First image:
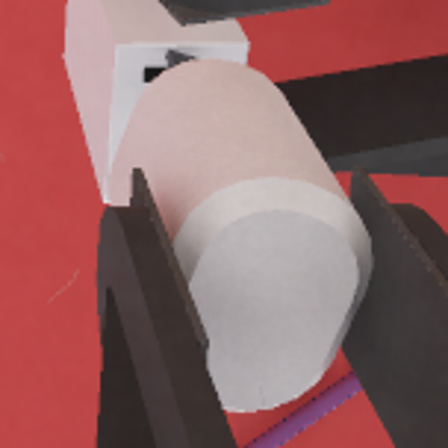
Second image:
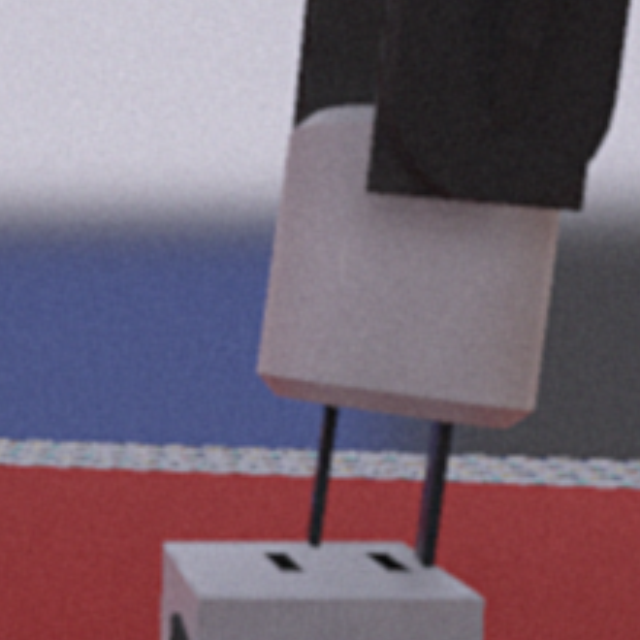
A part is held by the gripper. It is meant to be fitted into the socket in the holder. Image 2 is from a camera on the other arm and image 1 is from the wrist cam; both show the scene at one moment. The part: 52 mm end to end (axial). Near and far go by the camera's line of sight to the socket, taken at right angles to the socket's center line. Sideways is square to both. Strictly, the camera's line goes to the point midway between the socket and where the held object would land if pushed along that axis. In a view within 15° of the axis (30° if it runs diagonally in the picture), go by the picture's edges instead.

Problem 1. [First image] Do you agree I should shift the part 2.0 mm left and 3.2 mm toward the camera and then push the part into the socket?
Not yet. That move goes the wrong way. Swing the part's tail end 8° away from the camera, pivoting on its tip. Twist it 16° counterclockwise, as seen from its tail end. Shift the part 2.0 mm left and 3.2 mm away from the camera. Then guide it straight in.

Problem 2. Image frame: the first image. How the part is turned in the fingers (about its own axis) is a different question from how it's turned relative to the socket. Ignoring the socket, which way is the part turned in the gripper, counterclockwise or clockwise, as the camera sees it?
It's turned clockwise in the gripper.

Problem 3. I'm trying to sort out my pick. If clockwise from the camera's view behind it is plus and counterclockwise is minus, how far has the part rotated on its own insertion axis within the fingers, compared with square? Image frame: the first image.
17°
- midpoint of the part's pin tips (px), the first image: (171, 92)
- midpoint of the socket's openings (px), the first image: (163, 107)
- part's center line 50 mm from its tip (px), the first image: (255, 298)
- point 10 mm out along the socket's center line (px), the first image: (179, 146)
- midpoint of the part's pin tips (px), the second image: (367, 553)
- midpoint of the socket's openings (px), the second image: (334, 561)
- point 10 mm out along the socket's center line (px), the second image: (336, 480)
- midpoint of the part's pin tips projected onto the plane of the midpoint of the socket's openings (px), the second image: (367, 562)
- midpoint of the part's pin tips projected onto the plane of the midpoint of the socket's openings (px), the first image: (169, 88)

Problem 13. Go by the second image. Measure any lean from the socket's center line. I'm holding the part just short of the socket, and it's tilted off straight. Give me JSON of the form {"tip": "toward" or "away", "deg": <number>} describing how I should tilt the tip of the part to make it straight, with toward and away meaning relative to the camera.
{"tip": "away", "deg": 6}

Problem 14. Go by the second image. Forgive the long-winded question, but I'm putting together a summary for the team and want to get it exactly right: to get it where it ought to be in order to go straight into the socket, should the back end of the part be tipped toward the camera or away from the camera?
Toward
